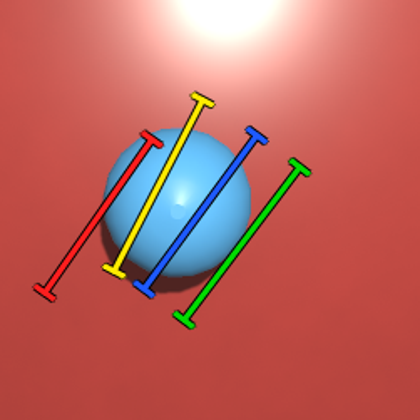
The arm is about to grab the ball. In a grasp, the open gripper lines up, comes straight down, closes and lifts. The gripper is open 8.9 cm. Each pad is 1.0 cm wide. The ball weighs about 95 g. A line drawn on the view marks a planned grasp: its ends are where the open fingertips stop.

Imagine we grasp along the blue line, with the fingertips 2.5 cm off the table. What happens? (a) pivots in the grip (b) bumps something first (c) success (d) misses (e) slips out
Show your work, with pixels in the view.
Open fingertips: (144, 289) and (256, 135)
Way in: clear.
The fingers overlap it by 4.1 cm from their tips.
Width at the pads: 6.5 cm
Once gripped, the pads press on it about 10° from head-on.
Weight: about 95 g
Center of mass: (177, 203), 1.2 cm horizontally from the middle of where it's gripped
The pads can hold that.
Answer: c
